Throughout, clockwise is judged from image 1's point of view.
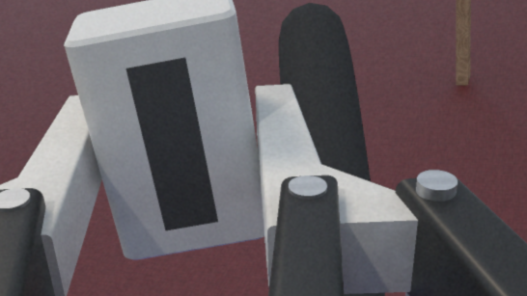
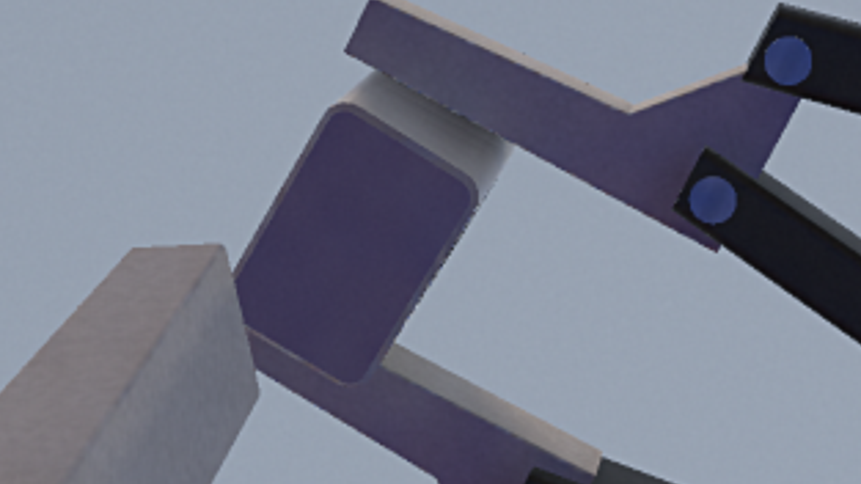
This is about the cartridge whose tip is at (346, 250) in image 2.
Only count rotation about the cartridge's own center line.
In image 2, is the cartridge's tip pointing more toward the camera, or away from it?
toward
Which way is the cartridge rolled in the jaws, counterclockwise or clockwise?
counterclockwise
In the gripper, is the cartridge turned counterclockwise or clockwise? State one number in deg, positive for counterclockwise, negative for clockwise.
+4.4
